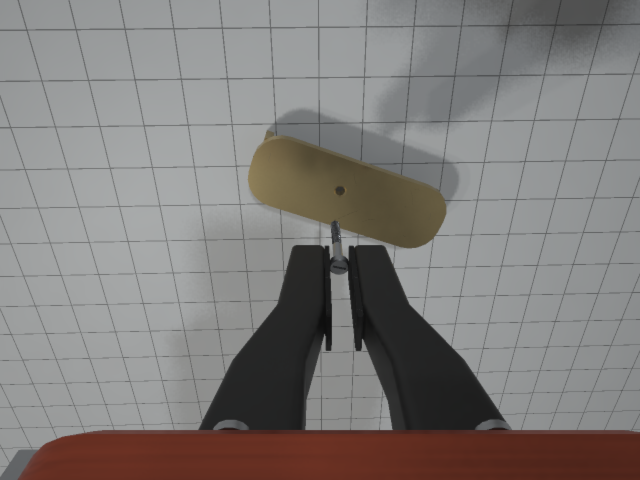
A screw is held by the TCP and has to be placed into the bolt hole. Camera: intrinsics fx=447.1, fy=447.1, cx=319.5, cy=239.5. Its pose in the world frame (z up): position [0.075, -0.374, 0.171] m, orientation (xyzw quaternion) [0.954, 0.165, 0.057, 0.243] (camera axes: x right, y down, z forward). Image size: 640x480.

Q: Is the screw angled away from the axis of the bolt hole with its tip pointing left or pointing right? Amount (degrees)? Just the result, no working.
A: right, 1°
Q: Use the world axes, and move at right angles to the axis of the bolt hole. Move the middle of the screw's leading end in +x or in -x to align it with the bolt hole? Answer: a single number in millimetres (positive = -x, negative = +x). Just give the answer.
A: -2.8
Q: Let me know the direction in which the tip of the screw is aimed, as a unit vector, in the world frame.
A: [-0.03, 0.09, -1.00]
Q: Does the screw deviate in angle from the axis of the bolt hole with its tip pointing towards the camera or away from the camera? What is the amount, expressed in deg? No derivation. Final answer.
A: towards, 6°
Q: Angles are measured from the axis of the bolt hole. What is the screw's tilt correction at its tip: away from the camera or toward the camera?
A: The tip needs 6° away from the camera.
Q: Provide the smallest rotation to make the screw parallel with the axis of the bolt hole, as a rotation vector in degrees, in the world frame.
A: [-5, -2, 0]
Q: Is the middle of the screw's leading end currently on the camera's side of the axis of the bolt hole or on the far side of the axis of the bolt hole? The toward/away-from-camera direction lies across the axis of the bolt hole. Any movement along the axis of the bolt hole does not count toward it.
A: far side
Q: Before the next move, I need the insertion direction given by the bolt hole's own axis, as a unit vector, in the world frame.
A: [0.00, 0.00, -1.00]
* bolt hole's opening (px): (340, 191)
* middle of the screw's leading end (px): (334, 224)
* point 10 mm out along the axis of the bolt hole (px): (342, 202)
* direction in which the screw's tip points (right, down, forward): [-0.03, -0.57, 0.82]
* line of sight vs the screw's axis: 33°
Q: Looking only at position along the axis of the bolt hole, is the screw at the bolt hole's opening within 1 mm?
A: no
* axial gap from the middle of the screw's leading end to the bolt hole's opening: 24.8 mm
